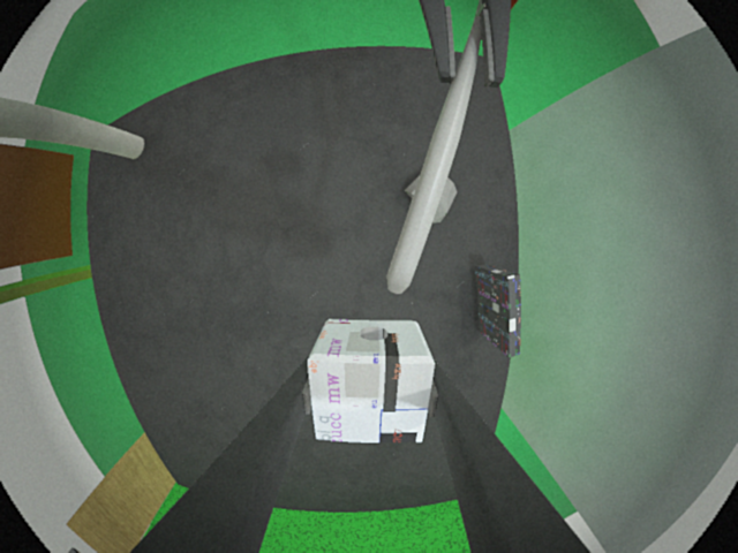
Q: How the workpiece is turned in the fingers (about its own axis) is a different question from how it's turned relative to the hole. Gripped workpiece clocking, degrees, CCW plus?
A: +11°

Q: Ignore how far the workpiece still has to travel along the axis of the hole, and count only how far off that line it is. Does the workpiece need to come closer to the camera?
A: No.

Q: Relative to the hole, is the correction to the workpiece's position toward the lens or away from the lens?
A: Away from the lens

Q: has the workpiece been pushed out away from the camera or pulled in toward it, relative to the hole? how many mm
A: pulled in toward the camera, 4 mm

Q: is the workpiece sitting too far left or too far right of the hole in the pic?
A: too far right

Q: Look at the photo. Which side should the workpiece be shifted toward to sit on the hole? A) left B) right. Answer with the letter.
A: A

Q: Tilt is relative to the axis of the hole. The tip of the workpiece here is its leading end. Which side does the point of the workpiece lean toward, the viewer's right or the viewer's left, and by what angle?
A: The viewer's left, 16°

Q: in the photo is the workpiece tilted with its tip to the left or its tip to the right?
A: left

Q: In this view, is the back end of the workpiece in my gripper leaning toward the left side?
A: No

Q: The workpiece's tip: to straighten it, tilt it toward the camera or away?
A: Toward, by 6°.

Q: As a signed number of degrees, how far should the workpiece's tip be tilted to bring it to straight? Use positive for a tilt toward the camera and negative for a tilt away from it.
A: +6°

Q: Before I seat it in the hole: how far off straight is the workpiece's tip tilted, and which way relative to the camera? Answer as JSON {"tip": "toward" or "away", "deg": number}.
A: {"tip": "away", "deg": 6}
